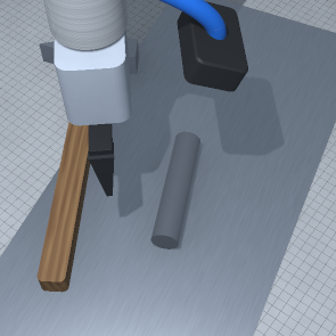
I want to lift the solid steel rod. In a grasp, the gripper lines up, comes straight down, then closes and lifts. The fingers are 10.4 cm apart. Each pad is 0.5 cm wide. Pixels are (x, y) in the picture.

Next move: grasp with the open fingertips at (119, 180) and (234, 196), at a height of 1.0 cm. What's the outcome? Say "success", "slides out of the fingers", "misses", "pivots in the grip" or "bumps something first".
success
